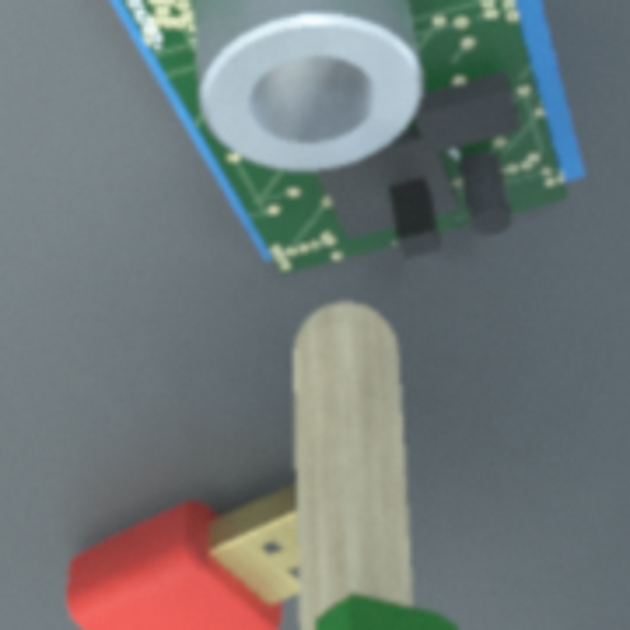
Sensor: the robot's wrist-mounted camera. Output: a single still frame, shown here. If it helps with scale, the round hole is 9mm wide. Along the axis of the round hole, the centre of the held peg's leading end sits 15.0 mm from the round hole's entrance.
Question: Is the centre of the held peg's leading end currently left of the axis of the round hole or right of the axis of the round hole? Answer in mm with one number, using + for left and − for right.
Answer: -0.1
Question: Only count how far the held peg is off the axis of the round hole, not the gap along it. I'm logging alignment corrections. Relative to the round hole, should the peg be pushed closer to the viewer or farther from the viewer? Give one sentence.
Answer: It should be pushed closer to the viewer.
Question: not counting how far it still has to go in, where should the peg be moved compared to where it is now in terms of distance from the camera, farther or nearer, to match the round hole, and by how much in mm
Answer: nearer, 4.5 mm
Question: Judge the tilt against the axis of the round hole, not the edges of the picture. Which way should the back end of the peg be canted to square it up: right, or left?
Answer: It should be canted right.
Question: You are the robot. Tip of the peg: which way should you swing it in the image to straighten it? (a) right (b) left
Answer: b
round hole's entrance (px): (313, 100)
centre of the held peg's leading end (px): (344, 312)
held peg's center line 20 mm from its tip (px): (355, 576)
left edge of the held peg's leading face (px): (321, 313)
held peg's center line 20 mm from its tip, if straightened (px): (381, 573)
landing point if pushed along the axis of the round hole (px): (320, 142)
